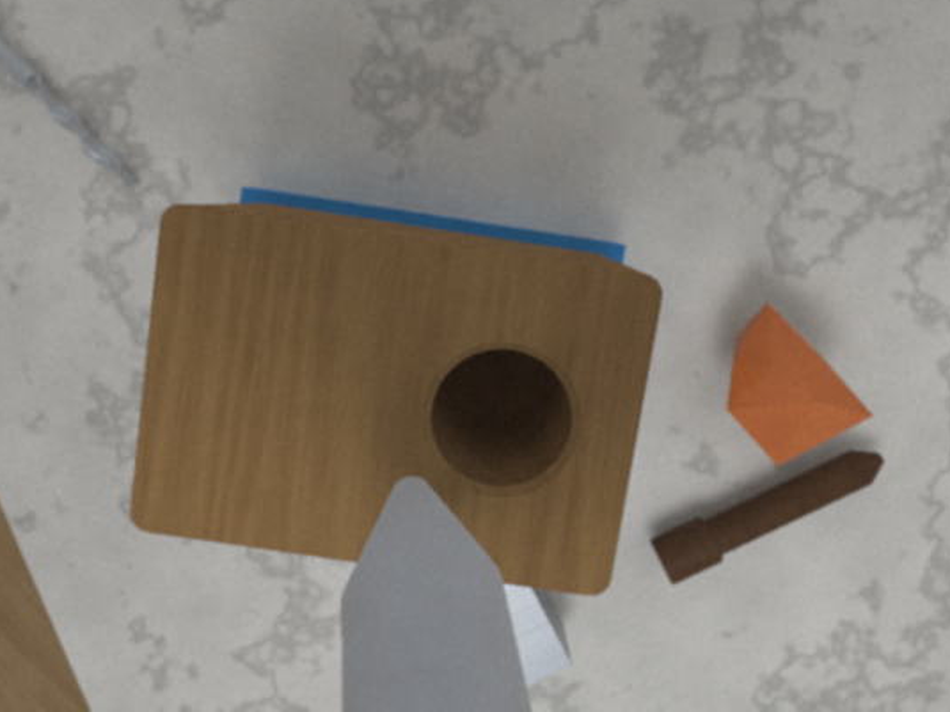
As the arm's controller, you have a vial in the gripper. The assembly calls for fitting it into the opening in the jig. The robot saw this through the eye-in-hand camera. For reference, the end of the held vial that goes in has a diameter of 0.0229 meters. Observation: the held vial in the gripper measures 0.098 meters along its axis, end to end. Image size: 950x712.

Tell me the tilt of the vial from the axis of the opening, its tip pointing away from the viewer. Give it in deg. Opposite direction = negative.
-24
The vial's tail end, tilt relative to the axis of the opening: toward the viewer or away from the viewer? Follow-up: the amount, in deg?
away, 24°
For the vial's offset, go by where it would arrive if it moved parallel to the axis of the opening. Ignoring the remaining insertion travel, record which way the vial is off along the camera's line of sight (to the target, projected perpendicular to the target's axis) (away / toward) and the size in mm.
Away, 10 mm
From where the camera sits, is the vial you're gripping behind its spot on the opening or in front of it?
Behind
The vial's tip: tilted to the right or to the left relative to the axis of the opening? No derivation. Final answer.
left
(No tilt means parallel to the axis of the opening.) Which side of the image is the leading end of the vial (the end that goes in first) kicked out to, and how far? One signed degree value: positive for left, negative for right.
11°
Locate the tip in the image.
[410, 489]
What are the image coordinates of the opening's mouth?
[501, 420]
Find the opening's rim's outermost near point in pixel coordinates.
[507, 350]
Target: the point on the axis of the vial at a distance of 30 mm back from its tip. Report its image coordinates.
[430, 659]
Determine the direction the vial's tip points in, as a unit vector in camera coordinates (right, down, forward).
[-0.16, -0.51, 0.85]
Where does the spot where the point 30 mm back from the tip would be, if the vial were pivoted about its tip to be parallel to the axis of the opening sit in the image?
[389, 581]
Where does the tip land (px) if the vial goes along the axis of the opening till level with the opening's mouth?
[414, 471]
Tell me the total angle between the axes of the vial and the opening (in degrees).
26°
